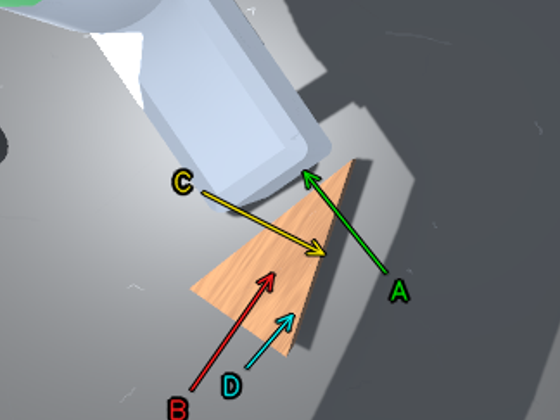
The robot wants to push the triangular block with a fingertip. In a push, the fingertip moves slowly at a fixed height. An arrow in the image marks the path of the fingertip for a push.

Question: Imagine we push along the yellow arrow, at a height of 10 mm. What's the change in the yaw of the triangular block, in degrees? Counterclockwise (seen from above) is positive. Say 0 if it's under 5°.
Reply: -29
